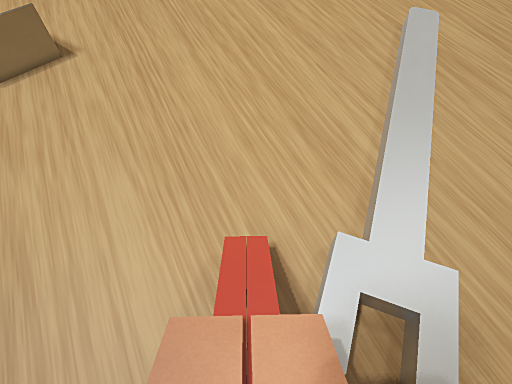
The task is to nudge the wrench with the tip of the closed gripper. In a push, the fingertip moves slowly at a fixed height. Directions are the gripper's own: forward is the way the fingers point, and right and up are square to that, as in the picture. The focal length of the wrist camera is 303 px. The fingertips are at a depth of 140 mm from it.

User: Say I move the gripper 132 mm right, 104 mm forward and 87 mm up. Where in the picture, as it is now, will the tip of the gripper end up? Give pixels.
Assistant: [428, 69]

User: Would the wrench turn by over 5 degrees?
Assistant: Yes.
